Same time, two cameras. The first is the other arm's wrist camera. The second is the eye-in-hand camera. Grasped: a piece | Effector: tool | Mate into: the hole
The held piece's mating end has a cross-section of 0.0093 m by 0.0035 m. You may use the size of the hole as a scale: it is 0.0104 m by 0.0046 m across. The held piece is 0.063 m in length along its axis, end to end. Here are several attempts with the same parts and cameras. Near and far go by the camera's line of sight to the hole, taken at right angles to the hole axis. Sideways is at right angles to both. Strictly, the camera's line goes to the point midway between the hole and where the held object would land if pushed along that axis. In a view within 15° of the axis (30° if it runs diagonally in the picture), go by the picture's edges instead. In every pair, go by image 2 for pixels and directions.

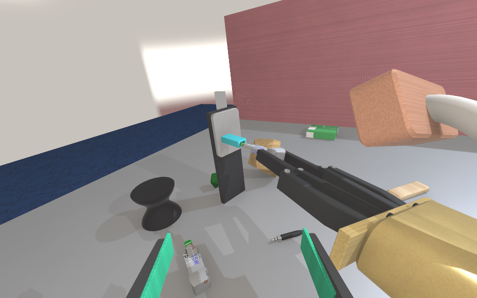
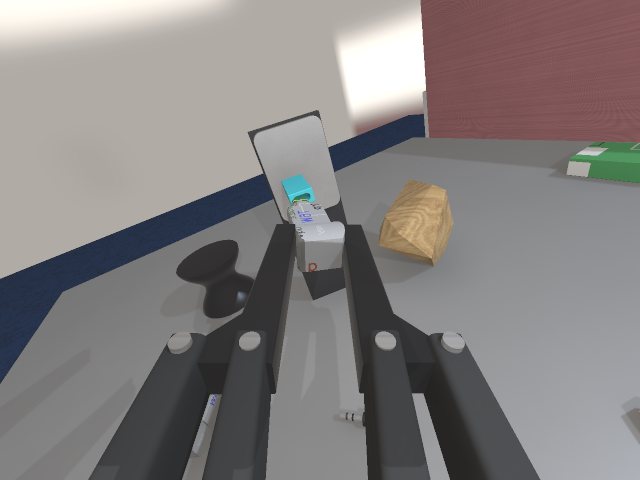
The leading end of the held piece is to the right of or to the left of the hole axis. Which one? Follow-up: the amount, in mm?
1.7 mm left

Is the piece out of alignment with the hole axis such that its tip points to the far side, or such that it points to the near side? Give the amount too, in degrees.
0°

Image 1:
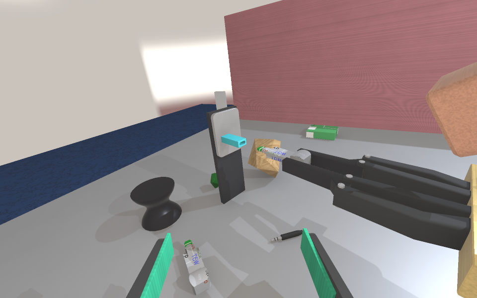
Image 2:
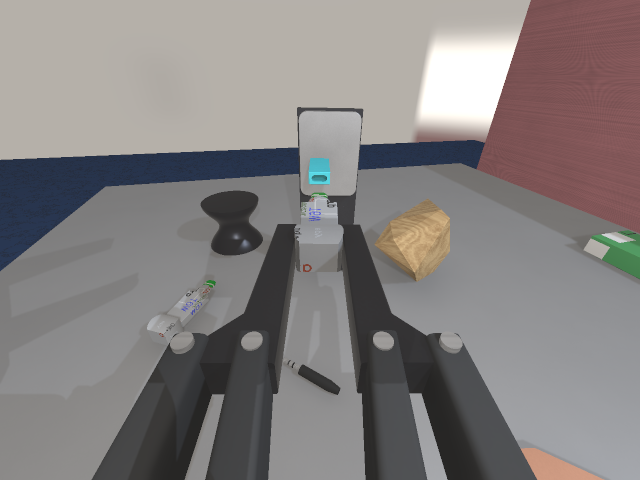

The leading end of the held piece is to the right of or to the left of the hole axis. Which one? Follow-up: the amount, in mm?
0.0 mm

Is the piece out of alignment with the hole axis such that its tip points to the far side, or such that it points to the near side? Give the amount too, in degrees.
0°

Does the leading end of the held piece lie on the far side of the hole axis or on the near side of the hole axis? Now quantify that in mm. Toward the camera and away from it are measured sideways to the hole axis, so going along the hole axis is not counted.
0.0 mm

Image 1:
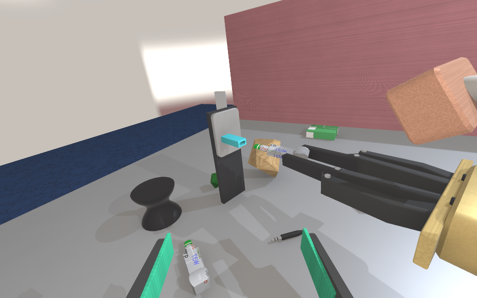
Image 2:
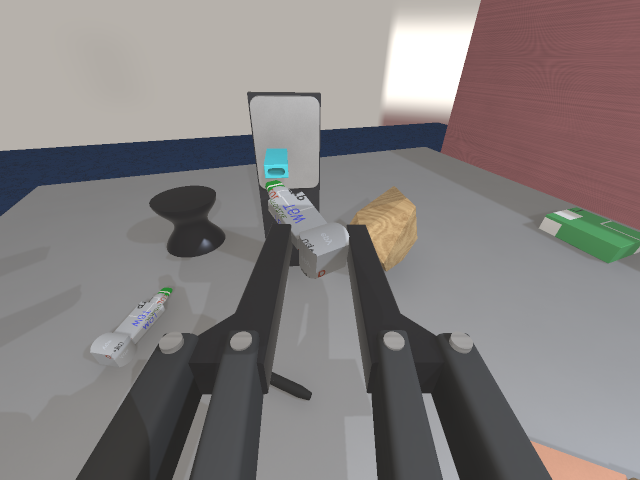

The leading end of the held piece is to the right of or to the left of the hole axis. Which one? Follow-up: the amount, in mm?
1.9 mm left

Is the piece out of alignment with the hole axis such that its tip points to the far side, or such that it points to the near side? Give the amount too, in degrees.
6° to the near side

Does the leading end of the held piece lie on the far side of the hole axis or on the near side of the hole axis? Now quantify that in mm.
1.8 mm to the near side
